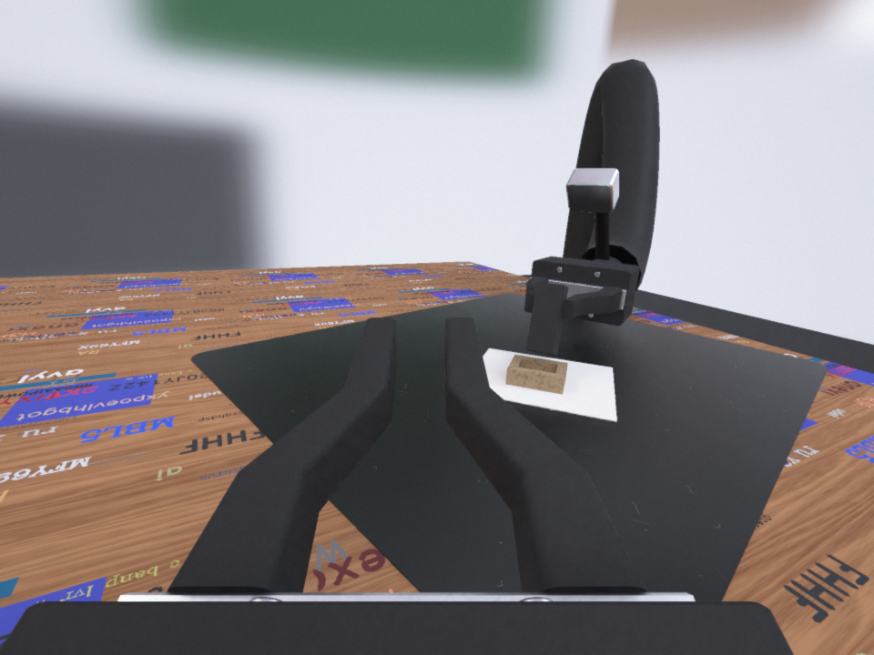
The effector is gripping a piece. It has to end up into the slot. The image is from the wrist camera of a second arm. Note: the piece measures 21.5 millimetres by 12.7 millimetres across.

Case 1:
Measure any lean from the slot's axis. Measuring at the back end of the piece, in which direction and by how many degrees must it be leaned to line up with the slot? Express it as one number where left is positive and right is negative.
+2.5°

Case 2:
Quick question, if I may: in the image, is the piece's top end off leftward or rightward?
It is off 2.5° rightward.

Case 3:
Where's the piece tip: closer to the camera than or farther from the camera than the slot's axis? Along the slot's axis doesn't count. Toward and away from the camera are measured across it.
Farther

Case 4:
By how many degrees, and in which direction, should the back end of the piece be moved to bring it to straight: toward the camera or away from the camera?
15.8°, toward the camera

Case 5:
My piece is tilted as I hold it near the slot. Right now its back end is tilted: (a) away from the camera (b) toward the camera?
a

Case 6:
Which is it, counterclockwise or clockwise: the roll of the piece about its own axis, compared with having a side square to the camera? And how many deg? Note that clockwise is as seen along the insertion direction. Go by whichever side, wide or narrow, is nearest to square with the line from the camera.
17.6° clockwise

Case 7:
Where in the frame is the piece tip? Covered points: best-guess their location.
(541, 352)

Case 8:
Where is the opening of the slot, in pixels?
(538, 365)

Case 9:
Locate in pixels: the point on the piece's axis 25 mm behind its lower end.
(546, 321)

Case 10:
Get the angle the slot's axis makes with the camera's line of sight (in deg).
69.0

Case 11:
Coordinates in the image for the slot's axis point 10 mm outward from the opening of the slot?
(539, 353)

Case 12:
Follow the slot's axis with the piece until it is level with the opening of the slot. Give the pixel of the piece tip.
(540, 362)

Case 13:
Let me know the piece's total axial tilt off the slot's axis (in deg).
16.0
